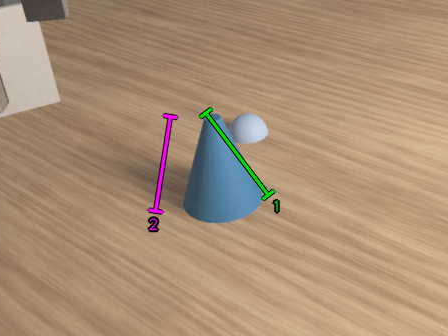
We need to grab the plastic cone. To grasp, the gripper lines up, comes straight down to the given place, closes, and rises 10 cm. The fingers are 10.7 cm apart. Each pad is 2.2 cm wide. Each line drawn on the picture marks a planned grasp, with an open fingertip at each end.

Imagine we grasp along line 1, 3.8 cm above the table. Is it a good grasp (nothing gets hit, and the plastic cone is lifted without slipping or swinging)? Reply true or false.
true
